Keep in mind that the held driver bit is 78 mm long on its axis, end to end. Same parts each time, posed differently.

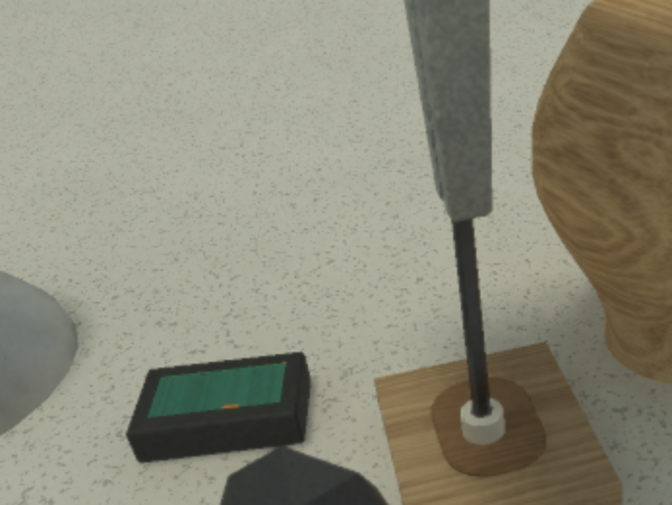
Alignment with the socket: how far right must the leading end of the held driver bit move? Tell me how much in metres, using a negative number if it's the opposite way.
0.0000
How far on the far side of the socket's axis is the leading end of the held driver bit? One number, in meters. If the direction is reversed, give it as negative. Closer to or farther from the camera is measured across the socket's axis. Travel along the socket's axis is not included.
0.0000
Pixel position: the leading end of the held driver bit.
(481, 409)
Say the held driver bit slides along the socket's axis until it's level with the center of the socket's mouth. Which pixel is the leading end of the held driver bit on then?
(481, 410)

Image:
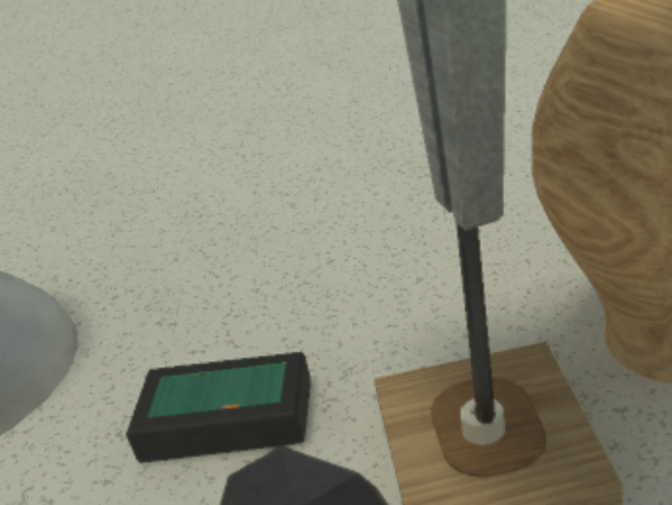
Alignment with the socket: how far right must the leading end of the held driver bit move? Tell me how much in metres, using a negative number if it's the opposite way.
-0.0009
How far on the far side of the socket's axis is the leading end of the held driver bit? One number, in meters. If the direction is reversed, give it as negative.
-0.0037
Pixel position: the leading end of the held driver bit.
(486, 419)
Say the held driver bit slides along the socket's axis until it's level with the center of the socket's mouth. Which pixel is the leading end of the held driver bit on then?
(486, 419)

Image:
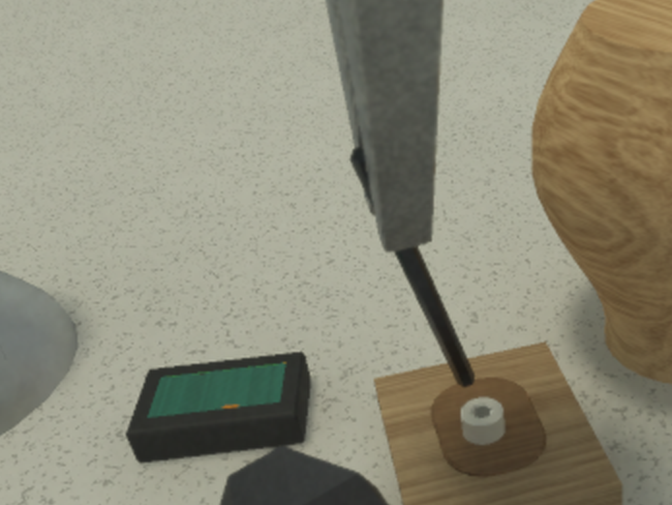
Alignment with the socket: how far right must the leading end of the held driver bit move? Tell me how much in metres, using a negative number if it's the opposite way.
+0.0030
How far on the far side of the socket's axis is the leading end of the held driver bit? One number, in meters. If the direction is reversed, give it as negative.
0.0000
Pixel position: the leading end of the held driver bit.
(466, 380)
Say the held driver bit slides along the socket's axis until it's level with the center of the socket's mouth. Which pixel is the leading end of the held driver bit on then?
(470, 411)

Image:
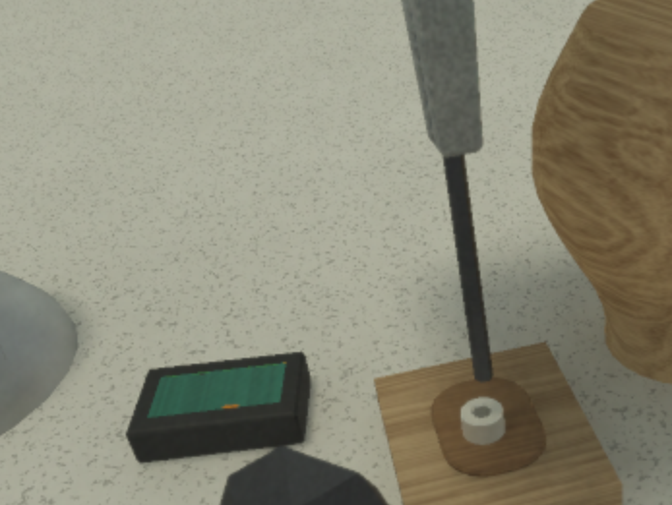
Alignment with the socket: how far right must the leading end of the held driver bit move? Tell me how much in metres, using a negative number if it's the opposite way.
-0.0014
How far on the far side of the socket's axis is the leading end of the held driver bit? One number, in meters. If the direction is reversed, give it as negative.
-0.0008
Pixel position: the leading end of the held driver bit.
(484, 378)
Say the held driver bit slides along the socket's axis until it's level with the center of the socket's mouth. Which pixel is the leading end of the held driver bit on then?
(487, 411)
